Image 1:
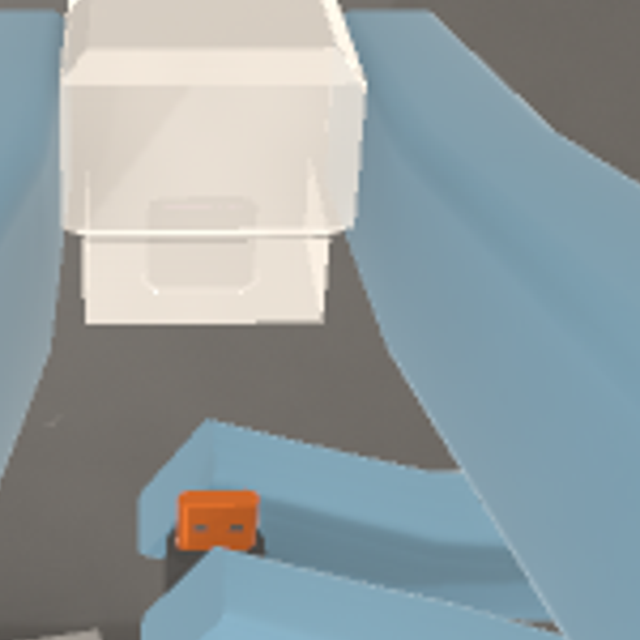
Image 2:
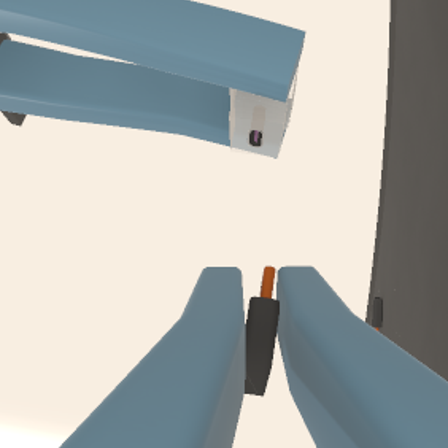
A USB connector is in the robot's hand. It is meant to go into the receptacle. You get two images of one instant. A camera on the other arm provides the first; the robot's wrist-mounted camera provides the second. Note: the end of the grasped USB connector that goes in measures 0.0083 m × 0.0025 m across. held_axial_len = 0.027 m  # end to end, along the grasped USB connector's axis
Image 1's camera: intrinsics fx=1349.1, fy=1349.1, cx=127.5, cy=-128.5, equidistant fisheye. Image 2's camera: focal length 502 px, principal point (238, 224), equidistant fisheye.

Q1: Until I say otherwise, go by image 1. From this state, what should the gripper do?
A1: Shift the USB connector 2.6 mm left and 7.8 mm towards the camera. Then push it straight in.

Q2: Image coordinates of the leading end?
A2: (218, 496)

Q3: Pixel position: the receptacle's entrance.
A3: (200, 277)

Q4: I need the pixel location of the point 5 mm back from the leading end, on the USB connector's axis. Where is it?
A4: (216, 530)

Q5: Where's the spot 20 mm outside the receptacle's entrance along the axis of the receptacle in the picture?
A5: (193, 454)

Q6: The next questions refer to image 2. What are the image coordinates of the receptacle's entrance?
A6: (255, 138)

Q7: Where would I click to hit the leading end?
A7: (269, 270)

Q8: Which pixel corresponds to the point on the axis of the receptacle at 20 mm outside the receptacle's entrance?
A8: (243, 214)

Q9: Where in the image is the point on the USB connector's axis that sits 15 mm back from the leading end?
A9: (259, 337)

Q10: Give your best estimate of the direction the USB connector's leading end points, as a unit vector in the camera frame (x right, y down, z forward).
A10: [0.15, -0.94, 0.29]

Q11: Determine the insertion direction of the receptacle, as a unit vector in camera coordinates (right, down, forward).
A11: [0.15, -0.94, 0.29]

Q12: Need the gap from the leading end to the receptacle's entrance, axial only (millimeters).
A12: 33.0

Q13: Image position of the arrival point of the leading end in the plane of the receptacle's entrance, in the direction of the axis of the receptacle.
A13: (287, 137)

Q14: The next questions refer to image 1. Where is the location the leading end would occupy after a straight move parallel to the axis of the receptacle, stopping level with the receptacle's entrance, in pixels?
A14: (232, 228)
